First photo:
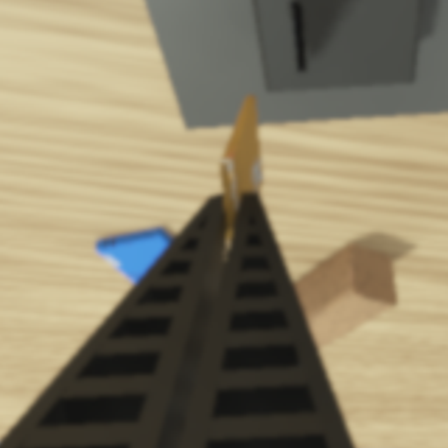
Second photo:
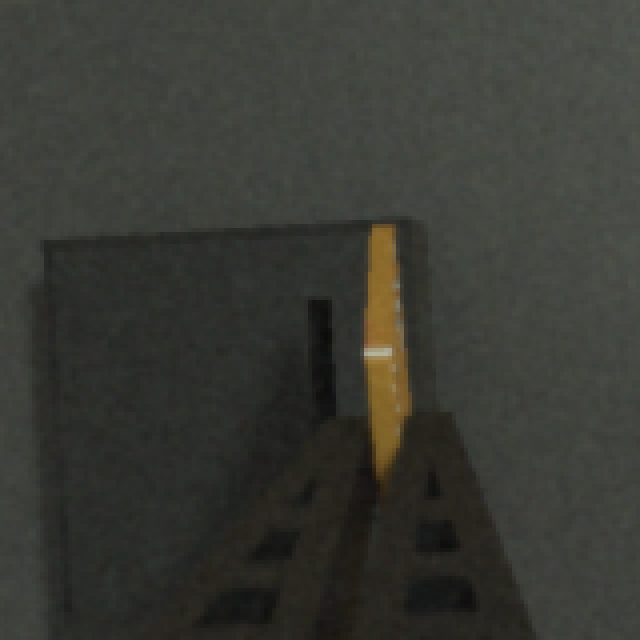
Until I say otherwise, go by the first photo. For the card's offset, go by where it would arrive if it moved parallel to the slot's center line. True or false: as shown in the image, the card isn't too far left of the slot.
False

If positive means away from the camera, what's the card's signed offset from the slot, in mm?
+8.6 mm

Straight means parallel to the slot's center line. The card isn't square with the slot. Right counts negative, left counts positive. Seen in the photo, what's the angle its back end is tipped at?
7.5°

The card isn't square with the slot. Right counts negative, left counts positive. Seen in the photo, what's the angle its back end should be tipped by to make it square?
-7.5°

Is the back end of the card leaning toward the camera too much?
Yes

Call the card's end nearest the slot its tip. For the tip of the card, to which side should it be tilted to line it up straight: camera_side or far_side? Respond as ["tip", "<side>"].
["tip", "camera_side"]

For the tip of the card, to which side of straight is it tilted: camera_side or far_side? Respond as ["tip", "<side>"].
["tip", "far_side"]
